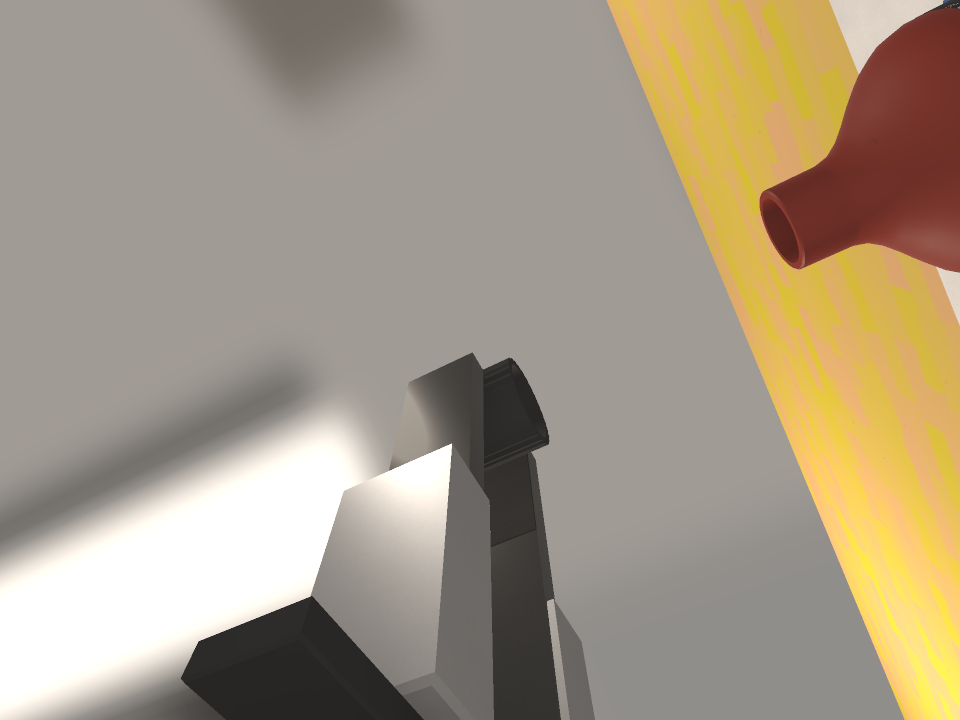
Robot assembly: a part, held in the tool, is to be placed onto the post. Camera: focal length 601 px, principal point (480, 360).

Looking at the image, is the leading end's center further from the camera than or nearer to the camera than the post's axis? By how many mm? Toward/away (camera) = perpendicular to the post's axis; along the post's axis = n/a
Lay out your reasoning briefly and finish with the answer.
Leading end at (529, 400), post at (780, 230)
Gap along the axis ≈ 85.6 mm
Pushed straight on, it lands at (790, 285)
Its miss has a component of 14.7 px further from the camera
Scale that way ≈ 1.08 px/mm
Offset = 14.7 / 1.08 = 13.6 mm
=> 13.6 mm further
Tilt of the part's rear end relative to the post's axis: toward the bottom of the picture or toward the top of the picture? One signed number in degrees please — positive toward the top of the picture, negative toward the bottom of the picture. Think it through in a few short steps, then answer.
Leading end at (529, 400)
10 mm back along its center line: (501, 412)
If it were straight, that would be at (501, 412)
The difference has a component of 0.0 px toward the bottom of the picture
At about 3.05 px/mm, that's 0.0 / 3.05 = 0.0 mm
Its rear end leans asin(0.0 / 10) = 0° that way
=> 0
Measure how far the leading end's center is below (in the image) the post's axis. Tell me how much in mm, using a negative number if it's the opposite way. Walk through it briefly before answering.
Leading end at (529, 400), post at (780, 230)
Gap along the axis ≈ 85.6 mm
Pushed straight on, it lands at (790, 285)
Its miss has a component of 53.7 px toward the bottom of the picture
Scale that way ≈ 3.5 px/mm
Offset = 53.7 / 3.5 = 15.3 mm
=> 15.3
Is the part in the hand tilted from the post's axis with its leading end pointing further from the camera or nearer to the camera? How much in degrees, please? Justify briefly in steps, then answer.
Leading end at (529, 400)
10 mm back along its center line: (501, 412)
If it were straight, that would be at (501, 412)
The difference has a component of 0.0 px nearer to the camera
At about 0.65 px/mm, that's 0.0 / 0.65 = 0.0 mm
Its rear end leans asin(0.0 / 10) = 0° that way
=> 0°
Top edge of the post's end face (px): (761, 193)
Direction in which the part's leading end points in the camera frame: [0.89, -0.41, -0.21]
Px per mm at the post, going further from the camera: 1.2
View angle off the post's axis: 74°
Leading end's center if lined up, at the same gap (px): (502, 359)
